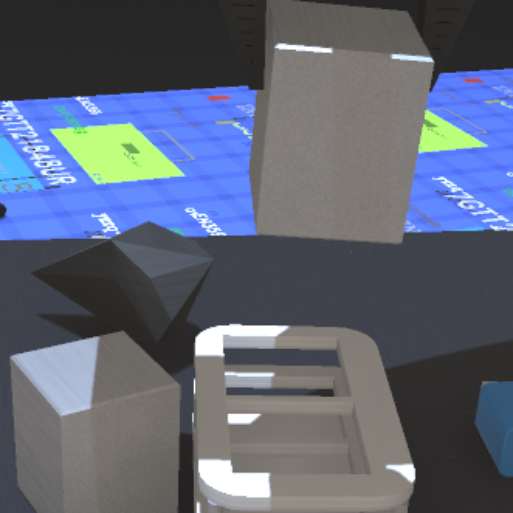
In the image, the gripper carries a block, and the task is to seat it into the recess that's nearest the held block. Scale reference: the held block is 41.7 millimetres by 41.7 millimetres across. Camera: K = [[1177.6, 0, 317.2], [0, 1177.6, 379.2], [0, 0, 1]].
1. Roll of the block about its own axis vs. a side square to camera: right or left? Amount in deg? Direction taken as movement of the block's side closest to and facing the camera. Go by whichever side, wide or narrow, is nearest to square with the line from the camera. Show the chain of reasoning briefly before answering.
Across its lower end, its midline runs from (254, 203) to (387, 213)
Square to the camera, that would run from (255, 199) to (388, 217)
So it's rolled about 9° right
=> Right, 9 degrees
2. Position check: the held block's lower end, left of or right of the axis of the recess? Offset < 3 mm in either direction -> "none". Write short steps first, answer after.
Lower end at (321, 208), recess at (296, 435)
Gap along the axis ≈ 82.4 mm
Pushed straight in, it lands at (302, 440)
Its miss has a component of 6.5 px right
Scale that way ≈ 3.0 px/mm
Offset = 6.5 / 3.0 = 2.2 mm
=> none
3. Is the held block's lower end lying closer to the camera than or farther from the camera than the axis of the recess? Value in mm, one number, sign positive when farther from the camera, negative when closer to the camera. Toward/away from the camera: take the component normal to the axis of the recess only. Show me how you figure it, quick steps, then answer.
Lower end at (321, 208), recess at (296, 435)
Gap along the axis ≈ 82.4 mm
Pushed straight in, it lands at (302, 440)
Its miss has a component of 4.6 px closer to the camera
Scale that way ≈ 1.63 px/mm
Offset = 4.6 / 1.63 = 2.8 mm
=> -2.8
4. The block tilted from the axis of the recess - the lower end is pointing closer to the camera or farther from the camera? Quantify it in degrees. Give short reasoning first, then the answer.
If it were straight, the block would be seen about 68° from end-on
It's seen about 65° from end-on
Its tail end leans 68 - 65 = 3° closer to the camera, so its lower end points farther from the camera
=> Farther, 3 degrees
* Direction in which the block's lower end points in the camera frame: [-0.12, 0.83, 0.55]
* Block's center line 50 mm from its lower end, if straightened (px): (336, 38)
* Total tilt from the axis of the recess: 4 degrees
